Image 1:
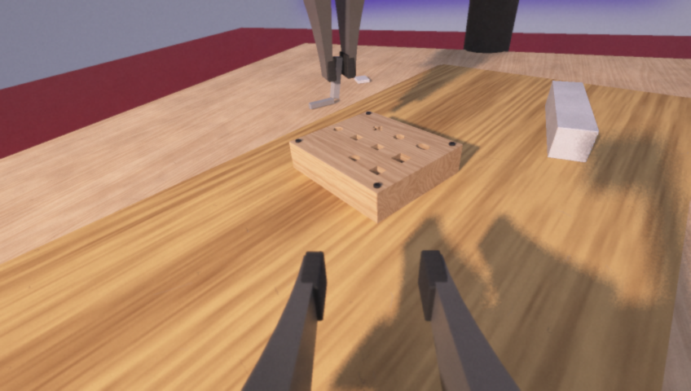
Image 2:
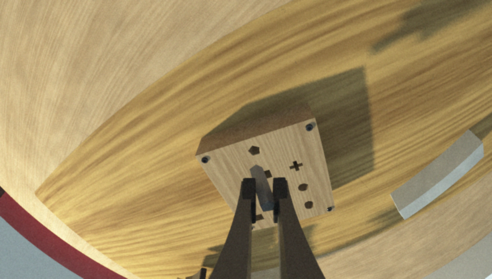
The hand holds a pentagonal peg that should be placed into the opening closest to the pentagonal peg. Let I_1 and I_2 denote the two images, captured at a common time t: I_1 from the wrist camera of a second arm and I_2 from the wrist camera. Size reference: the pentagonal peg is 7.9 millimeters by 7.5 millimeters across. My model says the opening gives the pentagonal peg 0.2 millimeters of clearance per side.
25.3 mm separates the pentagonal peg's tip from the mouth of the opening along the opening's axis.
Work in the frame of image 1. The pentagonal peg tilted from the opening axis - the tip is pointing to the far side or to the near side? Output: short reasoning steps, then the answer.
If it were straight, the pentagonal peg would be seen about 71° from end-on
It's seen about 79° from end-on
Its rear end leans 79 - 71 = 8° to the far side, so its tip points to the near side
Answer: Near side
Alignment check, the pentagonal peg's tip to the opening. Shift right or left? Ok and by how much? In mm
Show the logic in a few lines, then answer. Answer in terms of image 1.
Tip at (334,98), opening at (337,129)
Gap along the axis ≈ 25.3 mm
Pushed straight in, it lands at (337,126)
Its miss has a component of 0.3 px left
Scale that way ≈ 1.16 px/mm
Offset = 0.3 / 1.16 = 0.3 mm
Answer: 0.3 mm right
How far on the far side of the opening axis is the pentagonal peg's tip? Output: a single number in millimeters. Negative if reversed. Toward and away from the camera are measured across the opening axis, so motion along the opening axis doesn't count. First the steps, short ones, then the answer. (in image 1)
Image 1: tip at (334,98), opening at (337,129)
Image 2: tip at (255,169), opening at (254,150)
Let g be the gap along the axis, d the offset away from image 1's camera, and s the offset to the right in image 1
s ≈ -0.2 mm
In image 1 it looks 25.0 mm out along the axis: 0.91 g + 0.41 d = 25.0
In image 2 it looks 11.3 mm out along the axis: 0.59 g - 0.78 d + 0.21 s = 11.3
Solving: g = 25.4 mm, d = 4.7 mm
Answer: 4.7
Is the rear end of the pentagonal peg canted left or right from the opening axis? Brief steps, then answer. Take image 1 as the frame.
Tip at (334,98)
30 mm back along its center line: (338,58)
If it were straight, that would be at (331,59)
The difference has a component of 6.5 px right
At about 1.29 px/mm, that's 6.5 / 1.29 = 5.0 mm
Its rear end leans asin(5.0 / 30) = 10° that way, so its tip points left
Answer: Right
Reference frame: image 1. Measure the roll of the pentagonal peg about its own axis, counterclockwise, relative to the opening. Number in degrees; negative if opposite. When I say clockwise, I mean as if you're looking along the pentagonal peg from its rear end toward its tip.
-19
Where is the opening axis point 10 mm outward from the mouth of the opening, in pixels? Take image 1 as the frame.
(336,117)
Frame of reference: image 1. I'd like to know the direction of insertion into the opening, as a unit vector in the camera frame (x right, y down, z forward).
[0.06, 0.81, 0.58]
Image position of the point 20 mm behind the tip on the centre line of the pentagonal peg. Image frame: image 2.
(263,191)
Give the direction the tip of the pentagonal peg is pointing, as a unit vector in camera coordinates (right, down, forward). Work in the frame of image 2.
[-0.15, -0.47, 0.87]
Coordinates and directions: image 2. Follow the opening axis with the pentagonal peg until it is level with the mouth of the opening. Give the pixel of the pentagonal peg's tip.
(256,145)
